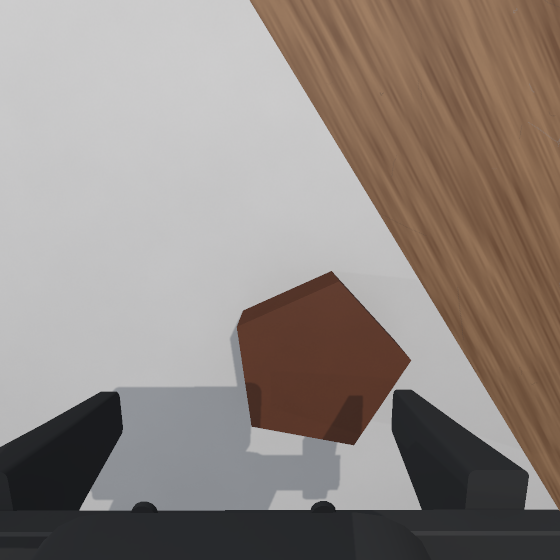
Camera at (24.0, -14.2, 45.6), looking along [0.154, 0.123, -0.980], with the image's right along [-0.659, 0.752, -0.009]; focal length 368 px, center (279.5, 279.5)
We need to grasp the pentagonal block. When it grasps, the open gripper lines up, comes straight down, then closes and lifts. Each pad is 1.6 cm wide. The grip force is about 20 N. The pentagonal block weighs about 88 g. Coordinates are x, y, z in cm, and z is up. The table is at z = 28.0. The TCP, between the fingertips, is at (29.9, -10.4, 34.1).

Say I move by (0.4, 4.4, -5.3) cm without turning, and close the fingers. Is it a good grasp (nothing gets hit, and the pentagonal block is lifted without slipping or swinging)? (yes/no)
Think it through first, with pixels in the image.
Open fingertips: (232, 411) and (418, 410)
Their height above the table: 0.8 cm
Way in: clear.
The fingers overlap it by 1.7 cm from their tips.
Width at the pads: 5.5 cm
Once gripped, the pads press on it about 20° from head-on.
Weight: about 88 g
Center of mass: (315, 358), 3.0 cm horizontally from the middle of where it's gripped
The pads can hold that.
Answer: yes
